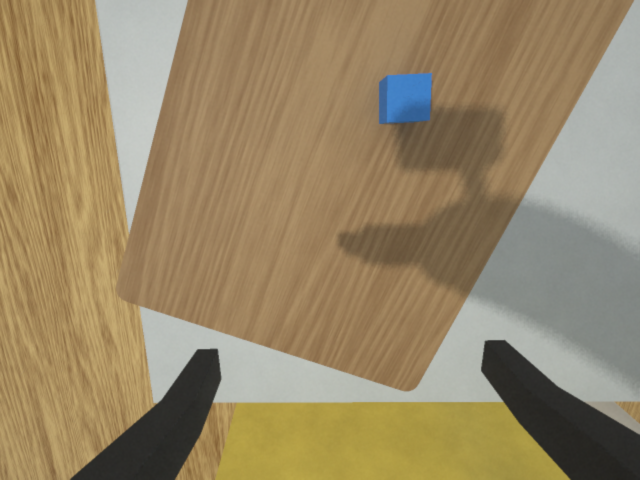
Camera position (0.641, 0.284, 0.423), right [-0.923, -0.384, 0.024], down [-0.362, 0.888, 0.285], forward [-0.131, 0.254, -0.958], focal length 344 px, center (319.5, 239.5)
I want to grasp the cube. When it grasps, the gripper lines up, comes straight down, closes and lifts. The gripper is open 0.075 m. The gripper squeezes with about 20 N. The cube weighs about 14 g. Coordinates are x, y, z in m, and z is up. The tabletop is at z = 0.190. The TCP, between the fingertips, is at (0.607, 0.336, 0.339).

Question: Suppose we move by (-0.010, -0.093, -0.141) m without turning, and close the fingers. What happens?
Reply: It's held firmly, and lifts cleanly.
